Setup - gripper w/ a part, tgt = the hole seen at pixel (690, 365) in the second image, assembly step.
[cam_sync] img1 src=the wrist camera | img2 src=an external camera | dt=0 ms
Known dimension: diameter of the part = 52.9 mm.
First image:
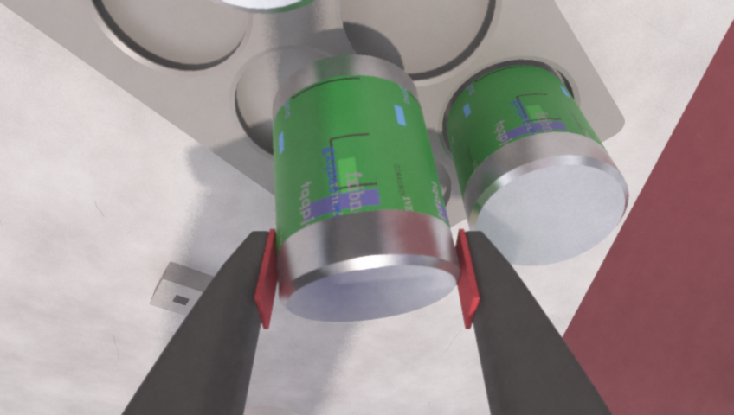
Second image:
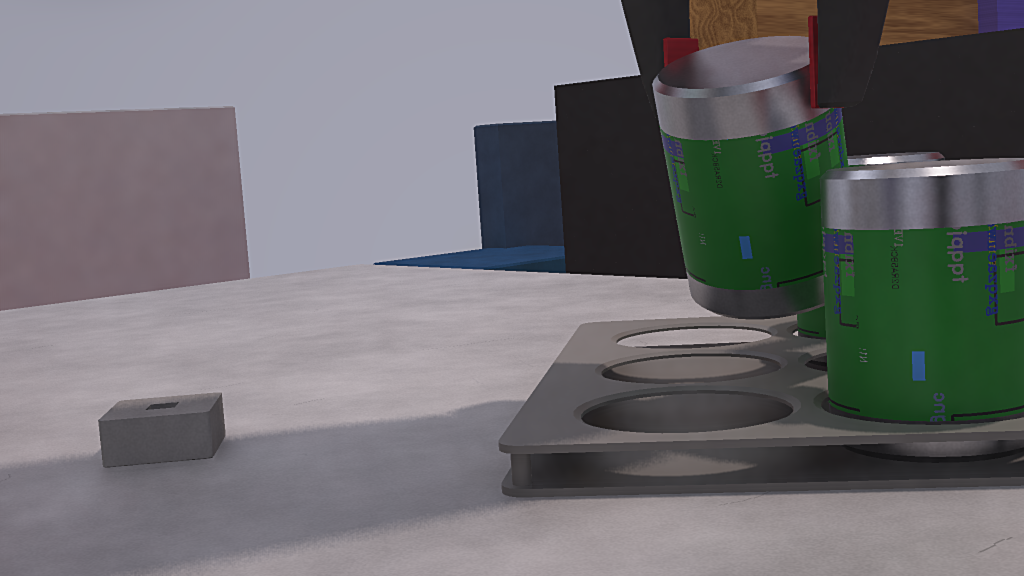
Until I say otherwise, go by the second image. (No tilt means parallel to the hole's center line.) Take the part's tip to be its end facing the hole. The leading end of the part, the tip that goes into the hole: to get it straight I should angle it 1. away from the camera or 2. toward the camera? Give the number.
2
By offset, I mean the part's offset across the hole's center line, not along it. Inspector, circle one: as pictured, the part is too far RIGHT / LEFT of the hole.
Right
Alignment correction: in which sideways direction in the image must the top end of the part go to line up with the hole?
Right
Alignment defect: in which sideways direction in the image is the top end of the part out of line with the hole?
Left
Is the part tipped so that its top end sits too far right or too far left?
left
